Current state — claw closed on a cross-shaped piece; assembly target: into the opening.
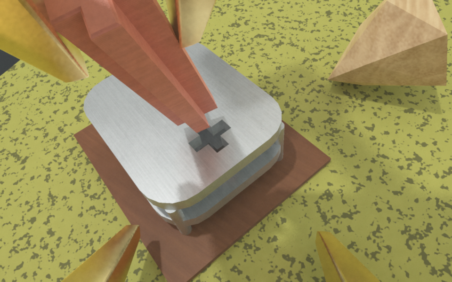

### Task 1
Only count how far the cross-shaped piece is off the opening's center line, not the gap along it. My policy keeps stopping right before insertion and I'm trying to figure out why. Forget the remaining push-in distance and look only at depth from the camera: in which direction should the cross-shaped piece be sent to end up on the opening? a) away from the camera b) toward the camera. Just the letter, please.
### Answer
b
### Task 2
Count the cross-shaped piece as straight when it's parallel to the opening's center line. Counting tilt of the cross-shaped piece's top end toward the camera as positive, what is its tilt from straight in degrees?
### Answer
23°
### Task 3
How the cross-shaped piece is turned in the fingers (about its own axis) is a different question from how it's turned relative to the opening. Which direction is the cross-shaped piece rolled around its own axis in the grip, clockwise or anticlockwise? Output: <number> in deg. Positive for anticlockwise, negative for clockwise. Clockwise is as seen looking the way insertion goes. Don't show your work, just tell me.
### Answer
1
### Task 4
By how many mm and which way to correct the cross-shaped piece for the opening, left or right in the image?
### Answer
3 mm right
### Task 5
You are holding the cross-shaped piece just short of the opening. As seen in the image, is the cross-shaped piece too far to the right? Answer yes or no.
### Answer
No
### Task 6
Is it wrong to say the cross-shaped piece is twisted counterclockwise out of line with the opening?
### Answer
Yes
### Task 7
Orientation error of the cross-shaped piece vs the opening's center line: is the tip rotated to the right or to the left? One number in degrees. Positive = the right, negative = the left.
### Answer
8
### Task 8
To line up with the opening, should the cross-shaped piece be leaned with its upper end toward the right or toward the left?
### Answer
Its upper end should be leaned toward the right.
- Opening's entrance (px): (209, 135)
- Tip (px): (195, 111)
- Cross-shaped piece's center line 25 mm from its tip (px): (175, 88)
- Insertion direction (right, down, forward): [0.11, 0.57, 0.81]
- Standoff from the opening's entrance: 10 mm
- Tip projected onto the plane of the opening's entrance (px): (200, 126)
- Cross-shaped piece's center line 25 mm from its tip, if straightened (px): (179, 59)
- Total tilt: 24°
